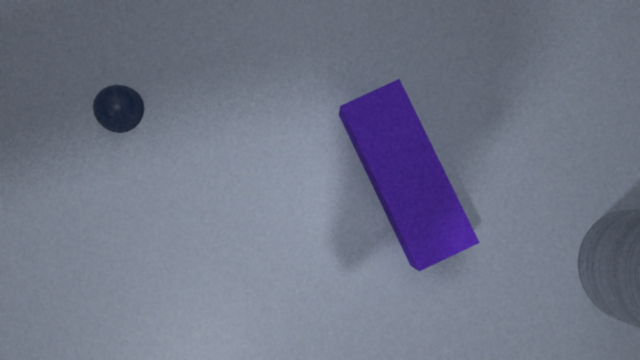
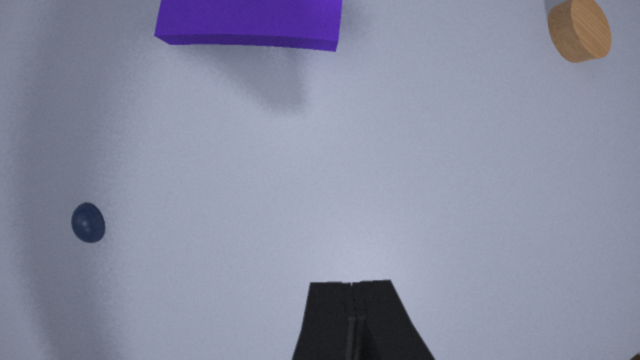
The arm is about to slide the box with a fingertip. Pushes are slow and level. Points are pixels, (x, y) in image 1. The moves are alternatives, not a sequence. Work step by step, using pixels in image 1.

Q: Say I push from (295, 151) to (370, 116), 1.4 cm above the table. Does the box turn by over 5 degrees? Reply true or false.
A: Center of mass: (405, 175)
Looking along the push, its line passes 4.8 cm left of the center of mass.
Pushing on the left turns it clockwise.
Answer: true

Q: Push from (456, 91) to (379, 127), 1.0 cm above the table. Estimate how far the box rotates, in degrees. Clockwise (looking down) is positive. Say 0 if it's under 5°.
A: Center of mass: (405, 175)
Looking along the push, its line passes 3.9 cm right of the center of mass.
Pushing on the right turns it counterclockwise.
Answer: -29

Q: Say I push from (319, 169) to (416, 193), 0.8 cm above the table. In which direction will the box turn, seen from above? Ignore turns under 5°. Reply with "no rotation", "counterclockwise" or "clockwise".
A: Center of mass: (405, 175)
Looking along the push, its line passes 1.0 cm right of the center of mass.
Pushing on the right turns it counterclockwise.
Answer: counterclockwise

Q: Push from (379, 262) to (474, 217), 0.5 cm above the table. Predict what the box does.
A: Center of mass: (405, 175)
Looking along the push, its line passes 4.9 cm right of the center of mass.
Pushing on the right turns it counterclockwise.
Answer: It slides, and turns counterclockwise by about 45° (seen from above).

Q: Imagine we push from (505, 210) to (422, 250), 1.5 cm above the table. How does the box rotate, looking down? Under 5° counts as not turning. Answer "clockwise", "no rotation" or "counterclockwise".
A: Center of mass: (405, 175)
Looking along the push, its line passes 5.2 cm left of the center of mass.
Pushing on the left turns it clockwise.
Answer: clockwise

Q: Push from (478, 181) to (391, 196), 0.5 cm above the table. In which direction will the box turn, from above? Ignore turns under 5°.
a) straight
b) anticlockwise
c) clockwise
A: Center of mass: (405, 175)
Looking along the push, its line passes 1.3 cm left of the center of mass.
Pushing on the left turns it clockwise.
Answer: c

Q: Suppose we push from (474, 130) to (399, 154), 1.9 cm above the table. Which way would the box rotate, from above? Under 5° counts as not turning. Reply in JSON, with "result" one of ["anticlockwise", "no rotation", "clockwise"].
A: Center of mass: (405, 175)
Looking along the push, its line passes 1.5 cm right of the center of mass.
Pushing on the right turns it counterclockwise.
Answer: {"result": "anticlockwise"}

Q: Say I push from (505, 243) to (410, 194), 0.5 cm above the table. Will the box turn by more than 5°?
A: Center of mass: (405, 175)
Looking along the push, its line passes 1.0 cm left of the center of mass.
Pushing on the left turns it clockwise.
Answer: Yes.
